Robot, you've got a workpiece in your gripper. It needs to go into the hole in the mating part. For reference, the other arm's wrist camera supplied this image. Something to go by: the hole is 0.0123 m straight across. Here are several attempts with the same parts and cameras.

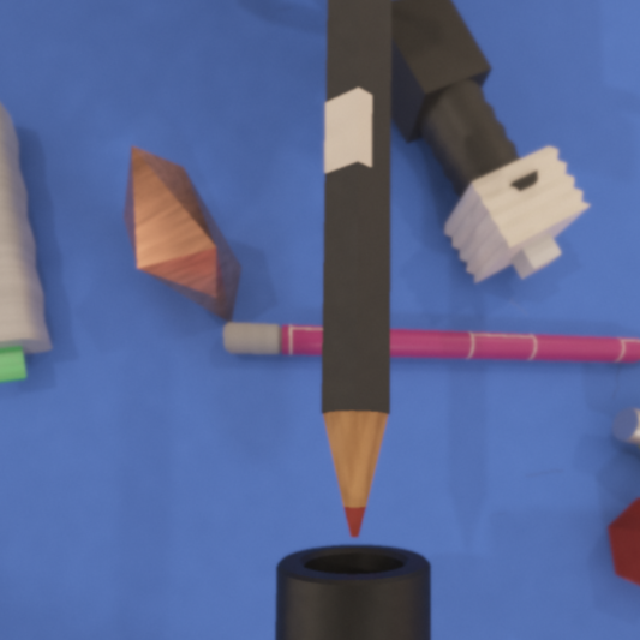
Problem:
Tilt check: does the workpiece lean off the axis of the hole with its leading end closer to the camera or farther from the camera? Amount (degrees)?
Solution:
0°

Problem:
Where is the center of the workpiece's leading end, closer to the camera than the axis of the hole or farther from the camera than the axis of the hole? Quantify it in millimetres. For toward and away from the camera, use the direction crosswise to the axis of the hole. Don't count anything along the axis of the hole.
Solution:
0.0 mm

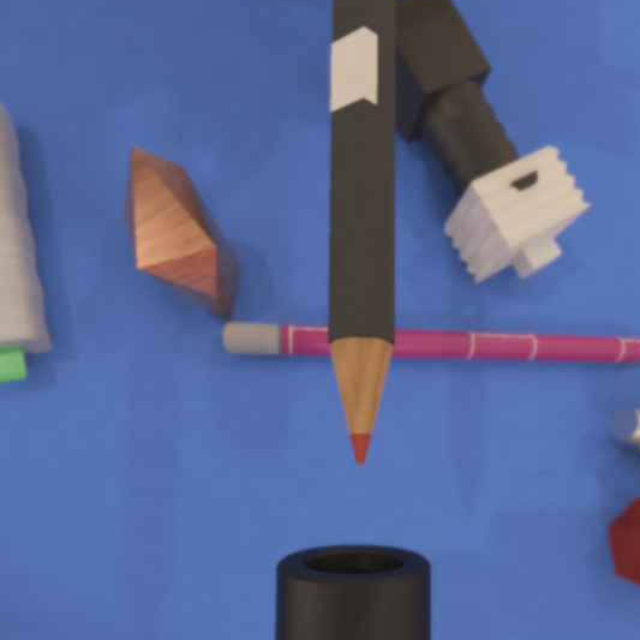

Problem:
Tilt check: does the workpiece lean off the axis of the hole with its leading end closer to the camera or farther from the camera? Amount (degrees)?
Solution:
0°

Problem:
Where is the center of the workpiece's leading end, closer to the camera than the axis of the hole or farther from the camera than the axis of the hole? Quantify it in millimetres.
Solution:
0.8 mm farther

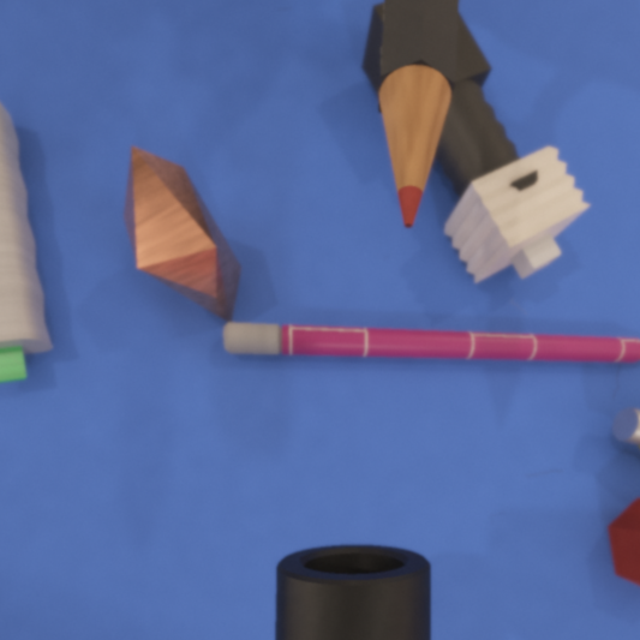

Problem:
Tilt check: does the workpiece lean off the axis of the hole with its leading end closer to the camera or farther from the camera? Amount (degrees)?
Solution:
2° farther

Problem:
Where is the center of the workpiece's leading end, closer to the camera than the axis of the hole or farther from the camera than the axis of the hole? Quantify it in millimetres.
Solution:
6.4 mm closer
